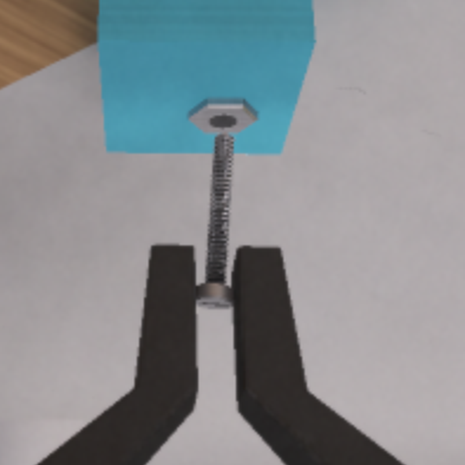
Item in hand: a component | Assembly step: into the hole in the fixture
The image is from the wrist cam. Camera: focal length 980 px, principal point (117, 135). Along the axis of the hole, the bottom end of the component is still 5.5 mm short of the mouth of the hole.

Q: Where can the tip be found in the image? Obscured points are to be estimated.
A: (224, 137)

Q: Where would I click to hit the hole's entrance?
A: (223, 121)

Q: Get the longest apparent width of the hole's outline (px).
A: 29

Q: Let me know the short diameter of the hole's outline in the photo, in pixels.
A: 13

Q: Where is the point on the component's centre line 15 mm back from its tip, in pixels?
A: (218, 235)

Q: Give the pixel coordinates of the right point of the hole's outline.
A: (237, 121)

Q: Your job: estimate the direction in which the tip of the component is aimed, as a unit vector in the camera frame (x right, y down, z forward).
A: [0.10, -0.90, 0.43]

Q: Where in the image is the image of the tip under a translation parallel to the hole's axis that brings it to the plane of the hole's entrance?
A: (223, 103)

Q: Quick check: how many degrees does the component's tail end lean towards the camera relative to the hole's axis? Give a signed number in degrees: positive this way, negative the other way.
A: 0

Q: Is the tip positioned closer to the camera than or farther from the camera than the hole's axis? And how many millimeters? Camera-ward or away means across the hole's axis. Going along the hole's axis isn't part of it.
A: 6 mm closer

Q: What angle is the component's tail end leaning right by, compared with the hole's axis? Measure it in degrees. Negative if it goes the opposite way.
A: -5
